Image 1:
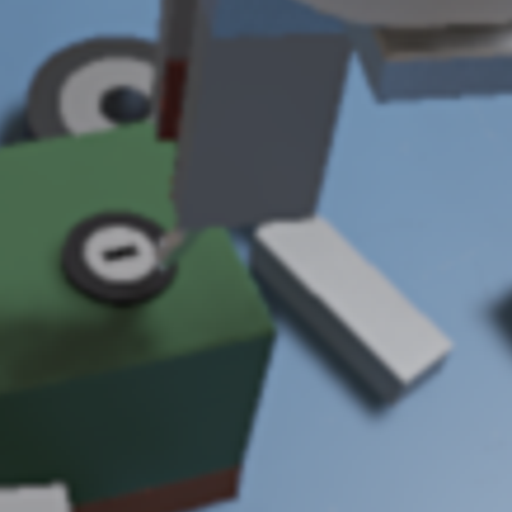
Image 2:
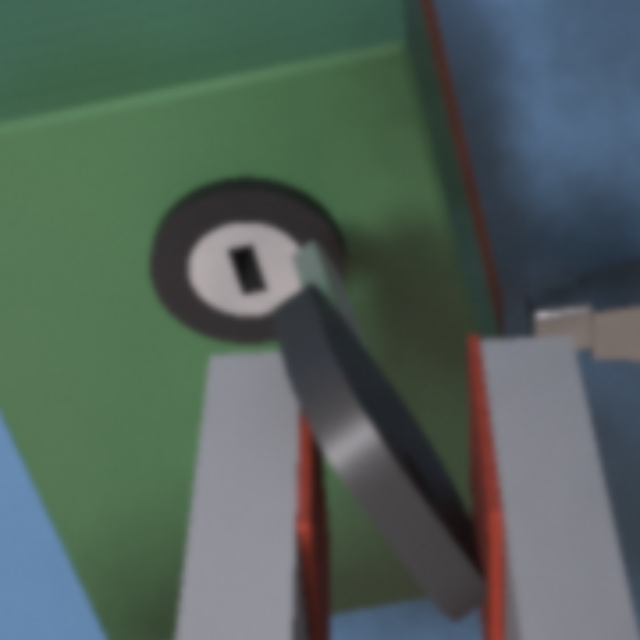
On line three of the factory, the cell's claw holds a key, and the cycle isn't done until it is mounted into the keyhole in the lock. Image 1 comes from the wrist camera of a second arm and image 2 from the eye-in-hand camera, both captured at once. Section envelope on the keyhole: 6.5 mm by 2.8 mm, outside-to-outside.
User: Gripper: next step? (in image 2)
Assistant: Swing the key's rear end 8 degrees to the left and 17 degrees further from the camera, pivoting on its tip. Twist it 18 degrees clockwise, as seen from its rear end. Move the key 6.8 mm to the left and 6.5 mm further from the camera. Then guide it straight in.
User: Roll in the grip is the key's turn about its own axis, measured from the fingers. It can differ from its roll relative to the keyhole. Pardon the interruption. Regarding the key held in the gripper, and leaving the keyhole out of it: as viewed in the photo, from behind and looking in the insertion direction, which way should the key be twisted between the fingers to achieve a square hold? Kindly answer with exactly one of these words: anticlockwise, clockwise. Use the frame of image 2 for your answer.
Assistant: clockwise
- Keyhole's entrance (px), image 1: [120, 253]
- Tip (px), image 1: [162, 261]
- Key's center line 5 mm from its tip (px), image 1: [174, 245]
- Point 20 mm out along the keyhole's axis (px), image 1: [130, 172]
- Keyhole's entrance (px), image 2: [247, 269]
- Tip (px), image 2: [314, 260]
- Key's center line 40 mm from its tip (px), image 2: [396, 486]
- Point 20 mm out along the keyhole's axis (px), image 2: [234, 414]
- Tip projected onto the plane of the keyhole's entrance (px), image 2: [315, 222]
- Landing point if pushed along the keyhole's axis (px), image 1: [159, 284]
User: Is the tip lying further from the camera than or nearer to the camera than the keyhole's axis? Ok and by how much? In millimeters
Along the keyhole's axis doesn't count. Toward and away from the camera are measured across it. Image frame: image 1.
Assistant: Nearer, 5.8 mm
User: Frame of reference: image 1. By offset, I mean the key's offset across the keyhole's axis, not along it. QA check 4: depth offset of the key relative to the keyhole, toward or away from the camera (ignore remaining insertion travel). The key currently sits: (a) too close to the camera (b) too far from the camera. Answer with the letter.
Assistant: a
